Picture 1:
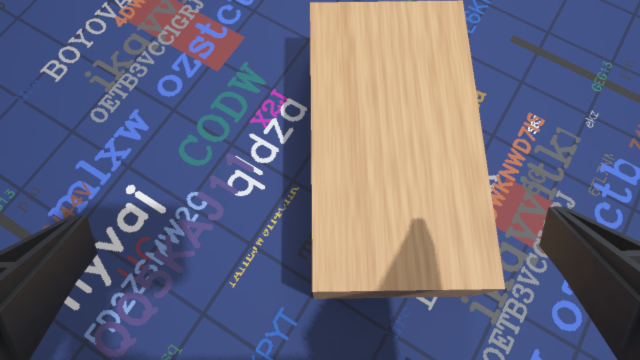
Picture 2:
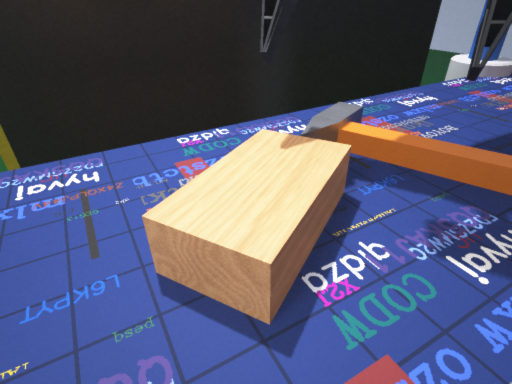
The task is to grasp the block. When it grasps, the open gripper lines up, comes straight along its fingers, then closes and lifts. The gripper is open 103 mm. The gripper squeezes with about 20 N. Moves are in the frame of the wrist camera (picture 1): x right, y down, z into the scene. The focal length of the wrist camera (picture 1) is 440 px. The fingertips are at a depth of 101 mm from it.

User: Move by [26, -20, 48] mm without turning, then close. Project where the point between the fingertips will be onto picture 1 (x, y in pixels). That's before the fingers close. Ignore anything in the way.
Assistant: [395, 156]

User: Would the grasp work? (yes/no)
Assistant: no

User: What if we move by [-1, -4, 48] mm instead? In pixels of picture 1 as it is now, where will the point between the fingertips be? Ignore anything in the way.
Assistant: [315, 201]
